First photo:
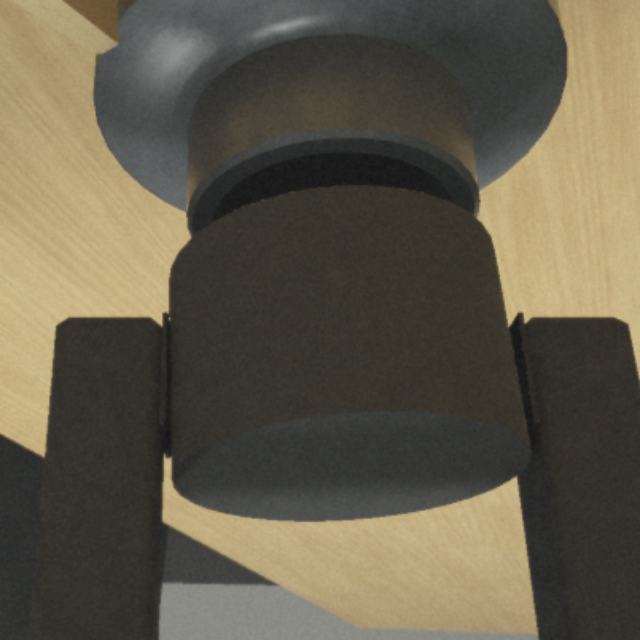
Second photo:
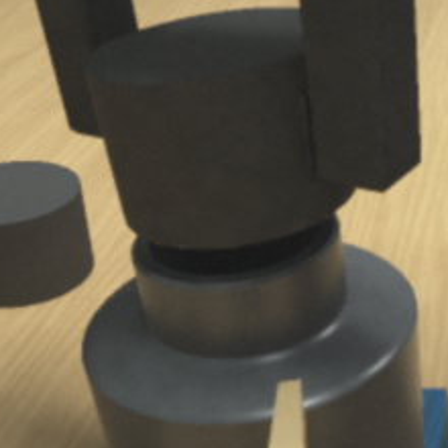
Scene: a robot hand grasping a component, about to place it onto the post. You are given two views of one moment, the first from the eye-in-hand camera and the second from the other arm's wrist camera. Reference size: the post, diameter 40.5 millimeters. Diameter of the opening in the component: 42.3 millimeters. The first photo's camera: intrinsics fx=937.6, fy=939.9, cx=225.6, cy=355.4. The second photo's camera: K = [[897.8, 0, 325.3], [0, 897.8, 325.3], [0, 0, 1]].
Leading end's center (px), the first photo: (329, 277)
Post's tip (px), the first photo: (331, 225)
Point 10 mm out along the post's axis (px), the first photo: (335, 288)
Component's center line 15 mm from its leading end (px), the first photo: (338, 376)
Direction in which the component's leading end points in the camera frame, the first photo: [-0.04, -0.91, 0.42]
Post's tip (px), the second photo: (235, 230)
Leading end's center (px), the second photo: (241, 193)
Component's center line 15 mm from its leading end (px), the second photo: (227, 117)
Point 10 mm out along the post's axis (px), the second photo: (226, 183)
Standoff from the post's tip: 6 mm
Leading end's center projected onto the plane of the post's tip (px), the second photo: (246, 223)
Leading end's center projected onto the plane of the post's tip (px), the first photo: (327, 238)

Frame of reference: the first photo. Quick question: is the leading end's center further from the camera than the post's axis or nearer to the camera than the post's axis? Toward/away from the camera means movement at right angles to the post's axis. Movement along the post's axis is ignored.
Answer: Further

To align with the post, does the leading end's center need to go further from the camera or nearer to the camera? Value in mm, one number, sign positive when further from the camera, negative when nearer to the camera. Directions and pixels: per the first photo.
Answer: -3

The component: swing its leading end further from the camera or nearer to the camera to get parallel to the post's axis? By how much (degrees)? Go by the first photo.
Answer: 0°

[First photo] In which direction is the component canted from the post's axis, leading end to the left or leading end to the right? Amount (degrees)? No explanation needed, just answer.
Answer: 2° left
